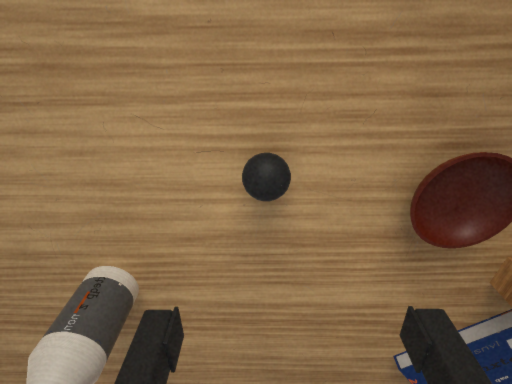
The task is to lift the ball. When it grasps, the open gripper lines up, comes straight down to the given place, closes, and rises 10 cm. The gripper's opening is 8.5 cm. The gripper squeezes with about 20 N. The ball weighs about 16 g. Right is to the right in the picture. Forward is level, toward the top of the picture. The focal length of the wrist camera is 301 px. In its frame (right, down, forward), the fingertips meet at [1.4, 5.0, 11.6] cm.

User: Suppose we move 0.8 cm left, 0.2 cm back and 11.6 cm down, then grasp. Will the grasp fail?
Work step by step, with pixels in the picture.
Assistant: Open fingertips: [207, 187] and [324, 185]
Their height above the table: 3.1 cm
Way in: clear.
The fingers overlap it by 0.6 cm from their tips.
They meet a corner or a slope.
That's too steep for friction to hold.
Answer: Yes.

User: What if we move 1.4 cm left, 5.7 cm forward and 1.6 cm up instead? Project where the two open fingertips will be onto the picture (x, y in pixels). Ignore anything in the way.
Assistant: [86, 219] and [428, 216]

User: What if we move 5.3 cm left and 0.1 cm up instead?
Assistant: [45, 320] and [264, 320]
